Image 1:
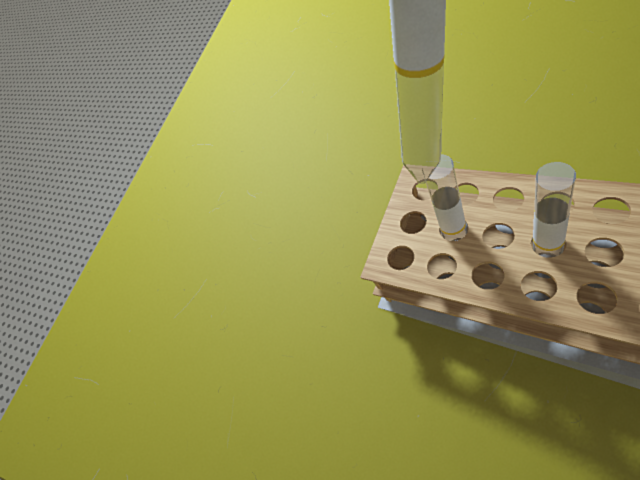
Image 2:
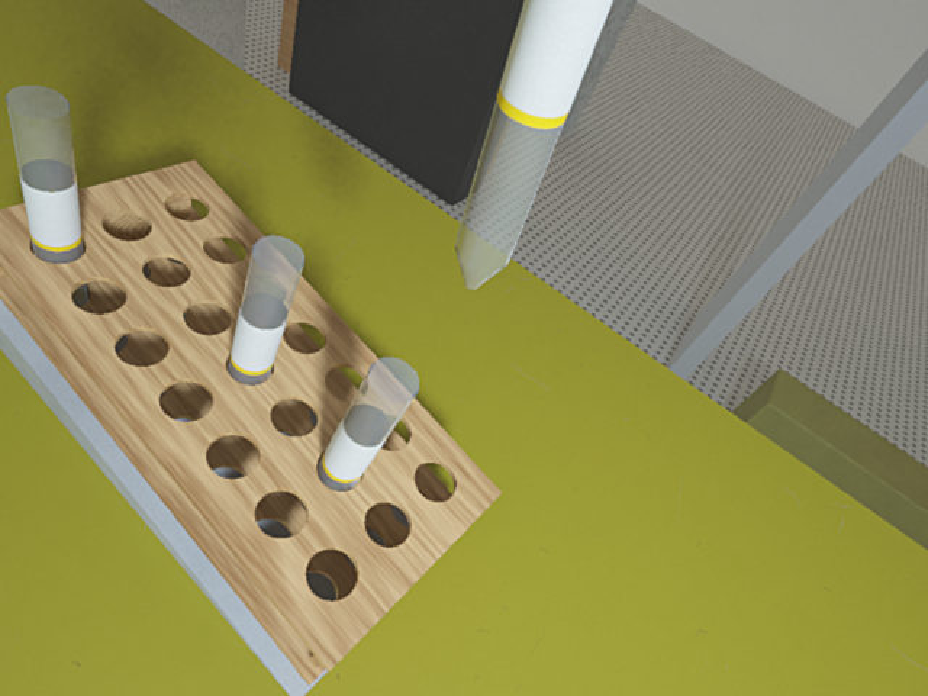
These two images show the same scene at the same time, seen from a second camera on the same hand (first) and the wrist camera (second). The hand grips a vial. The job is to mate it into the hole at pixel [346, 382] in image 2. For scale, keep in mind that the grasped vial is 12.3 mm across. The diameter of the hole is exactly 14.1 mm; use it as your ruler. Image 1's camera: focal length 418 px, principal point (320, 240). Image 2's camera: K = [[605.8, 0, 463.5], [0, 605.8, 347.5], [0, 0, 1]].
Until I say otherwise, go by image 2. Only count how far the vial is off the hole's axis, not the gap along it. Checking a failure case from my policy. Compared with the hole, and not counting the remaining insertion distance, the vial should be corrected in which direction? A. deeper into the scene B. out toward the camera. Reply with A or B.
A
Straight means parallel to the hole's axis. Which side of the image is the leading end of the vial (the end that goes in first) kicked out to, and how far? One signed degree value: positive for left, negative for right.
-10°
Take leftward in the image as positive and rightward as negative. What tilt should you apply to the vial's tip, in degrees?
10°
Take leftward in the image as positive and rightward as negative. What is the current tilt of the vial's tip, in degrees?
-10°
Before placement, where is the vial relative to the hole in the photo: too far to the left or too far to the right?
It's too far to the right.
